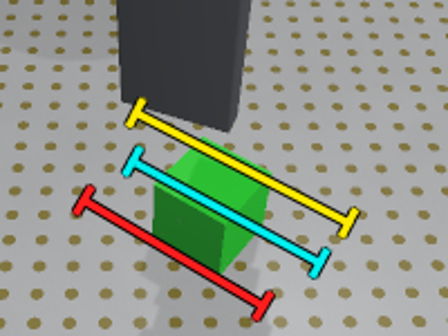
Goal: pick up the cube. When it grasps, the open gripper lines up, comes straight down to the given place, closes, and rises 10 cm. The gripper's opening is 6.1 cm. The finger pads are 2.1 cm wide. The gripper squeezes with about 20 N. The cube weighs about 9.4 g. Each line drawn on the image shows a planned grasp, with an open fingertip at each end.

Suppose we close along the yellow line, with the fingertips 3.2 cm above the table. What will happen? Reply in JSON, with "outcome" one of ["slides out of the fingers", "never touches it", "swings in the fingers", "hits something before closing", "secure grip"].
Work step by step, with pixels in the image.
Open fingertips: [135, 112] and [348, 222]
Way in: clear.
Between the pads: nothing. They close 1.0 cm short of it.
Answer: {"outcome": "never touches it"}
